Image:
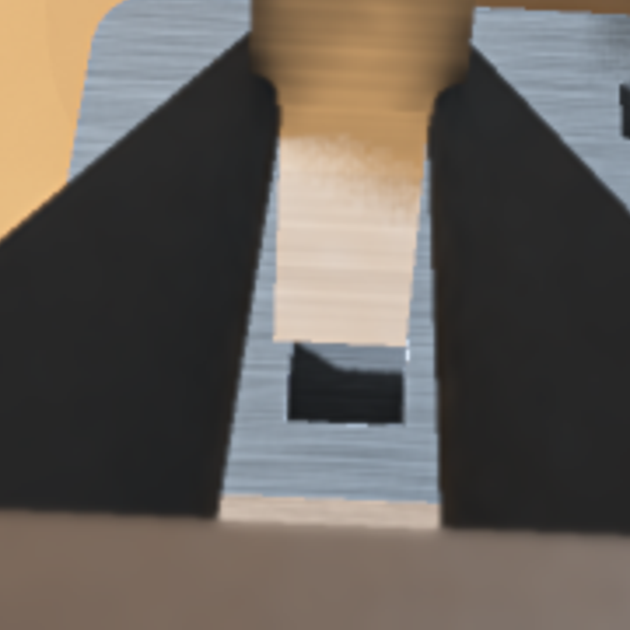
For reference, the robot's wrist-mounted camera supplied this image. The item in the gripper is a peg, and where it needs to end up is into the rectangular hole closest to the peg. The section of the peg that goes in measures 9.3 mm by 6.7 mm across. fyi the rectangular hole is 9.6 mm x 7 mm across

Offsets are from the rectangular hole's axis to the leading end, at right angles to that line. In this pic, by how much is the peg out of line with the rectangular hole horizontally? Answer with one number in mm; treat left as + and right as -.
+1 mm

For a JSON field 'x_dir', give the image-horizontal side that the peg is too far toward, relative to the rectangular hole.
left

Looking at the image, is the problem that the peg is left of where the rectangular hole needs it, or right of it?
It's left of it.

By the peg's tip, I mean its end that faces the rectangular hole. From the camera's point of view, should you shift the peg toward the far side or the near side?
The far side

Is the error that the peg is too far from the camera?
No
